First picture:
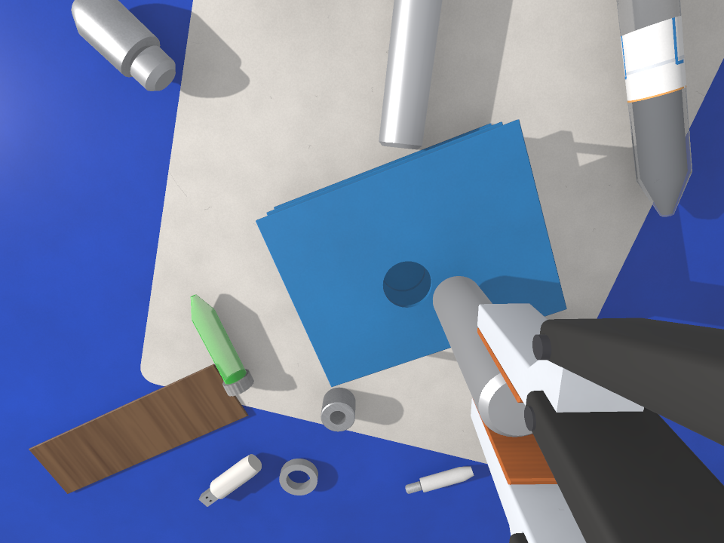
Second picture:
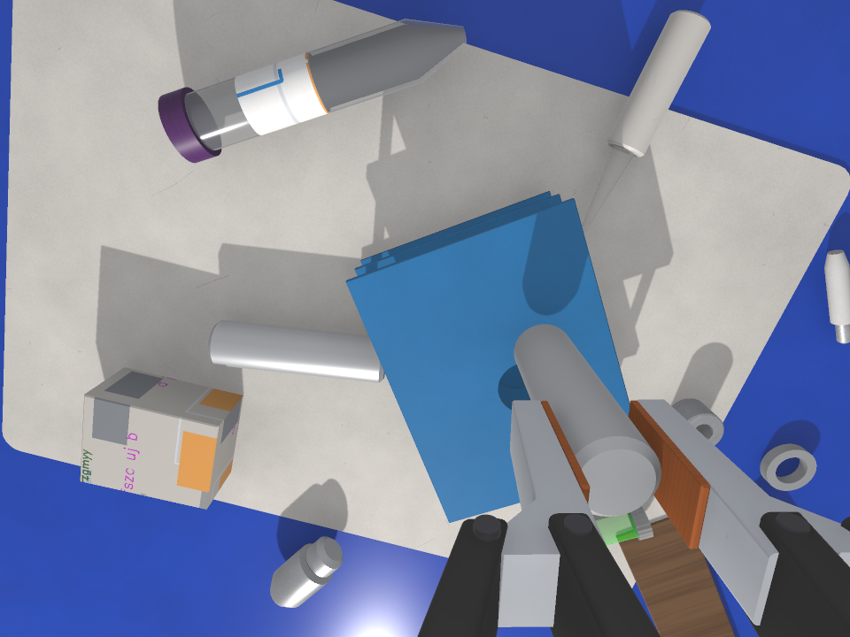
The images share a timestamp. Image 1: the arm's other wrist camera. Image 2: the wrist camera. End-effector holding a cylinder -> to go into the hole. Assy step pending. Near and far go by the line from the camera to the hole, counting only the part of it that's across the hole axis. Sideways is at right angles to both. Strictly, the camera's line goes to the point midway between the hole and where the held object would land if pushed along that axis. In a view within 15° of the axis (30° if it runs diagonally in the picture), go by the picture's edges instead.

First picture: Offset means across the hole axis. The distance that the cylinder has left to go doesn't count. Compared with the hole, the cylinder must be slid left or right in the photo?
Left
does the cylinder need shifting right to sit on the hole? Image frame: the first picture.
no
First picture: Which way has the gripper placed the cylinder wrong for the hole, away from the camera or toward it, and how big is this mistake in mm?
Away from the camera, 11.7 mm.
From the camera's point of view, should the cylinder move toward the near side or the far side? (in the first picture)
Toward the near side.
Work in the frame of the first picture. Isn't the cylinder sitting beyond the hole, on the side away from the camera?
Yes
